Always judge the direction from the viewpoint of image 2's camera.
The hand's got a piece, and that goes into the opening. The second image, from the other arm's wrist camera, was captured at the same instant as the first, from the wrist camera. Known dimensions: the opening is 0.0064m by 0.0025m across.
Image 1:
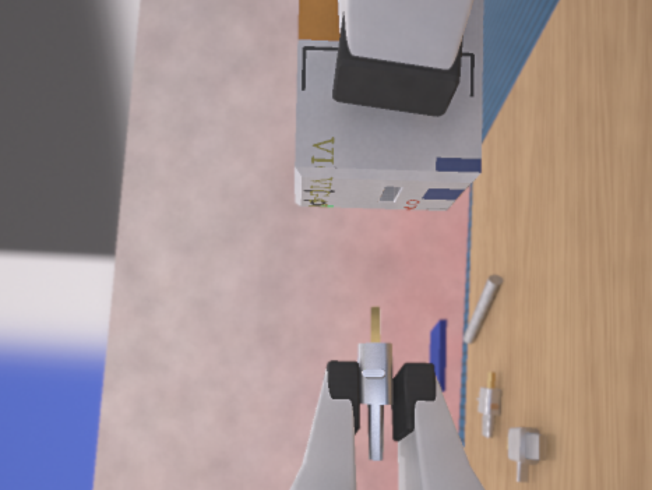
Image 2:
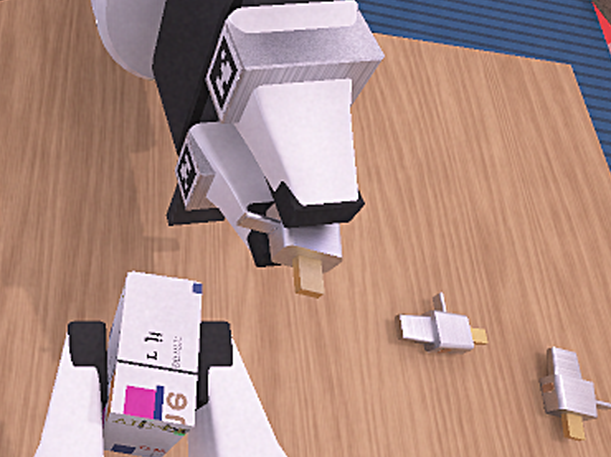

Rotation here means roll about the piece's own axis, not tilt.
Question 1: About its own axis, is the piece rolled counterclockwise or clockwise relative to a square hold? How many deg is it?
12° clockwise
